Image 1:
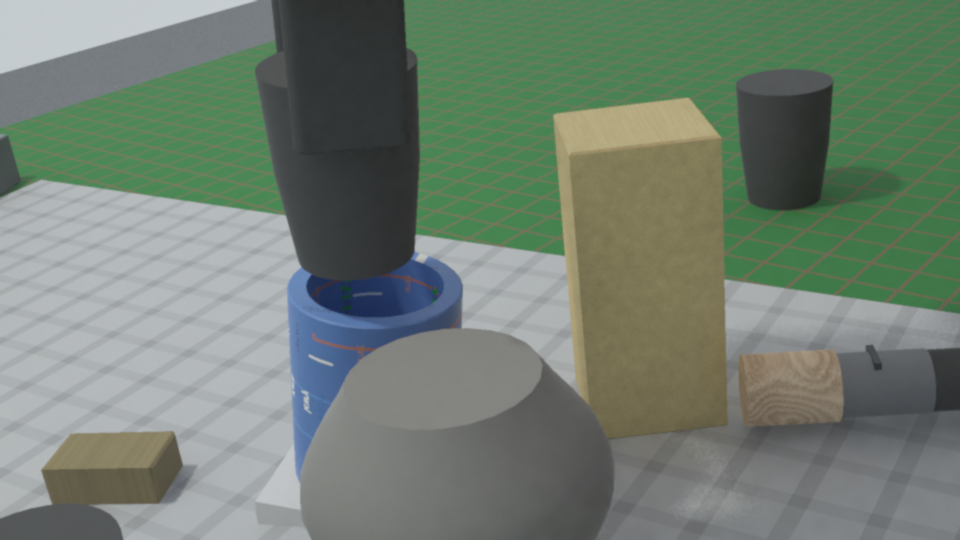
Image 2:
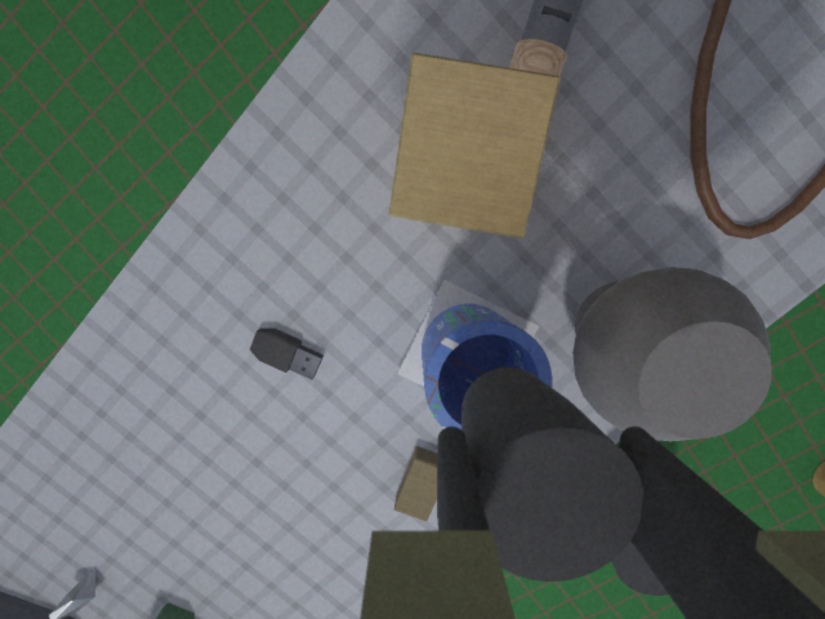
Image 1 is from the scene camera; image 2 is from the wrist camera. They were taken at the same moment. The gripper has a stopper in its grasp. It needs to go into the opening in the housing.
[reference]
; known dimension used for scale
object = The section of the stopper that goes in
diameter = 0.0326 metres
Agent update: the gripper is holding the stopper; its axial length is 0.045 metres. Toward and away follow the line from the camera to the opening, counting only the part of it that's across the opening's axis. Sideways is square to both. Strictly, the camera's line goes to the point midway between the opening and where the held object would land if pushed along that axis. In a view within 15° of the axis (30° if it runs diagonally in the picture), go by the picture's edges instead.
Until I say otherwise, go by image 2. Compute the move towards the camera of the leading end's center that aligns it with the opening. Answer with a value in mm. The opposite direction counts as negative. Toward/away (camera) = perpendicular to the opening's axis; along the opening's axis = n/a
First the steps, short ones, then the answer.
Image 2: leading end at (506, 409), opening at (488, 384)
Image 1: leading end at (356, 252), opening at (375, 284)
Let g be the gap along the axis, d the offset away from image 2's camera, and s the offset to the right in image 2
s ≈ 0.6 mm
In image 2 it looks 9.1 mm out along the axis: 0.33 g + 0.94 d - 0.01 s = 9.1
In image 1 it looks 7.4 mm out along the axis: 0.89 g - 0.29 d - 0.35 s = 7.4
Solving: g = 10.5 mm, d = 6.0 mm
=> 6.0
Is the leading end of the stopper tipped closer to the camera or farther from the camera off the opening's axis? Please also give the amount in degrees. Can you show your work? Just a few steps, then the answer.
If it were straight, the stopper would be seen about 23° from end-on
It's seen about 28° from end-on
Its tail end leans 28 - 23 = 5° farther from the camera, so its leading end points closer to the camera
=> closer, 5°
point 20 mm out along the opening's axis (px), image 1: (374, 207)
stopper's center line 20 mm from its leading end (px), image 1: (348, 173)
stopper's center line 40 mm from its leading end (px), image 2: (548, 491)
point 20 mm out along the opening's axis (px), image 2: (501, 405)
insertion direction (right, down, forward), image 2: [0.00, -0.12, 0.99]
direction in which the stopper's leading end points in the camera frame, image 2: [0.00, -0.20, 0.98]
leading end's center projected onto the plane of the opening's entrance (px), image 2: (499, 398)
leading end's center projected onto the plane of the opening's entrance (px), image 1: (357, 292)
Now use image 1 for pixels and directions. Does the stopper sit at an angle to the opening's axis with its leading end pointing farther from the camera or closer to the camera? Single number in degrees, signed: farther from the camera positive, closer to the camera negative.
1
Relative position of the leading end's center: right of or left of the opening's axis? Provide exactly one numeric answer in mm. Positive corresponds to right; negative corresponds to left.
-4.3
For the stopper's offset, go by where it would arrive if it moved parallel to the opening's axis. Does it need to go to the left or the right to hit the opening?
right
